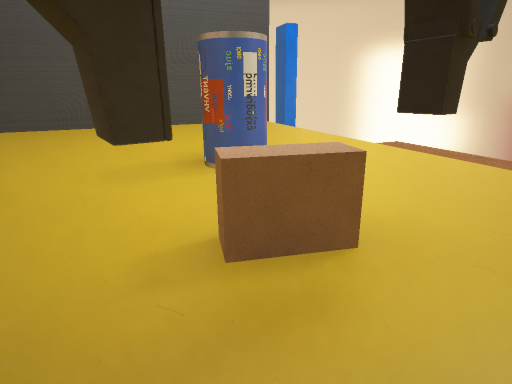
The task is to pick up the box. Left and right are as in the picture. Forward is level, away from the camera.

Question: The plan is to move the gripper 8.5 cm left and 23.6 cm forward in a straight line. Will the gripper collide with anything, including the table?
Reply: Yes.
